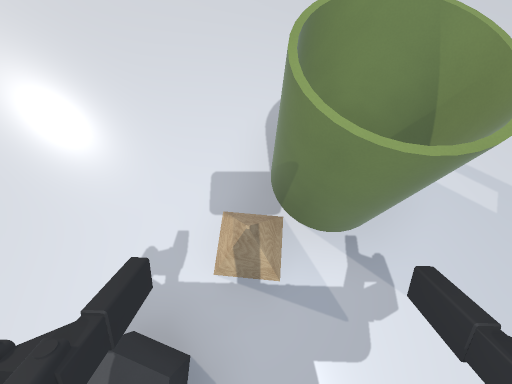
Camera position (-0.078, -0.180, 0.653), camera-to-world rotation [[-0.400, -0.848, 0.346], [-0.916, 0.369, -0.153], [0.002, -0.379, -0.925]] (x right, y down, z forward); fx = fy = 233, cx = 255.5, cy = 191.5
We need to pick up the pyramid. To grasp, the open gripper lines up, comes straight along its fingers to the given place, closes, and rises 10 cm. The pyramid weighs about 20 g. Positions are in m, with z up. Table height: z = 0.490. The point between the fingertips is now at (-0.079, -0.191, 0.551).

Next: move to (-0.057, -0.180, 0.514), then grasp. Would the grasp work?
No
